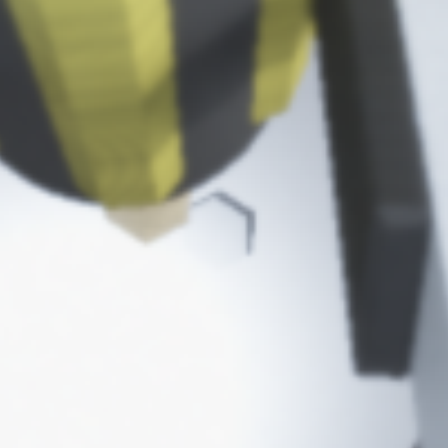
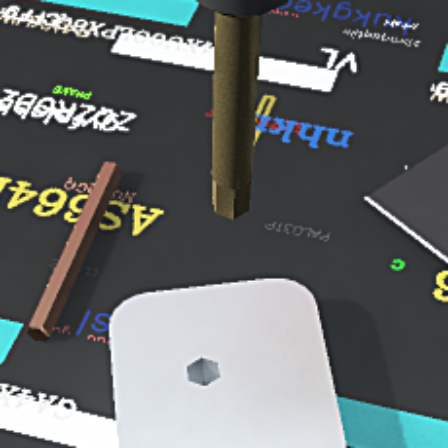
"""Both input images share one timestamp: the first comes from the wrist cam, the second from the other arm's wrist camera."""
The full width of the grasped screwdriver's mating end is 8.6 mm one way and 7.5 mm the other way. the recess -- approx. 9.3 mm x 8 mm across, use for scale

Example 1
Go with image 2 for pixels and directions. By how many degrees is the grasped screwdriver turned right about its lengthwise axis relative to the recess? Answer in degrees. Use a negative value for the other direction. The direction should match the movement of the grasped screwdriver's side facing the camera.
0
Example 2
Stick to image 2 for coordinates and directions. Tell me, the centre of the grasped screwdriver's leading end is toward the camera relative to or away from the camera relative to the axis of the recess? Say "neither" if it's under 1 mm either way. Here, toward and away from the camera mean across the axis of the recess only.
Away
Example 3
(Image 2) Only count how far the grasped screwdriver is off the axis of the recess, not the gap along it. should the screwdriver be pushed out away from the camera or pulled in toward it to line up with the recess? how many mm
pulled in toward the camera, 2.2 mm
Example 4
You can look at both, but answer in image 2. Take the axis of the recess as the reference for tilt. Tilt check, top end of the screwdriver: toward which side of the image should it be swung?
Left
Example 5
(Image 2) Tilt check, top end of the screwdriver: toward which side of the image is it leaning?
Right
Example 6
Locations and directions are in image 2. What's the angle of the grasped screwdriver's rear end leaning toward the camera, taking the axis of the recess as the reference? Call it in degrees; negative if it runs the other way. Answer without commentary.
4
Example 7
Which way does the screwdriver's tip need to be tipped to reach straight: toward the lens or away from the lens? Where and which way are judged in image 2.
Toward the lens, by 4°.
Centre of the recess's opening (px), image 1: (218, 230)
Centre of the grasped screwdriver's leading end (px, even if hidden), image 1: (147, 198)
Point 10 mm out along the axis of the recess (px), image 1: (224, 223)
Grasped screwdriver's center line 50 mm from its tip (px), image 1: (124, 73)
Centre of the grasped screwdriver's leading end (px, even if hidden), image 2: (230, 206)
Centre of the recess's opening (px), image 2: (203, 371)
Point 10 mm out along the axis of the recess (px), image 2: (200, 346)
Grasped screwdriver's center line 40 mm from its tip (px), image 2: (236, 64)
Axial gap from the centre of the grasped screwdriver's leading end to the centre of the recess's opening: 54.7 mm
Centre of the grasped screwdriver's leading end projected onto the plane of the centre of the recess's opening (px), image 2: (241, 361)
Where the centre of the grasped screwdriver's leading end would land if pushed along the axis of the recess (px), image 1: (131, 242)
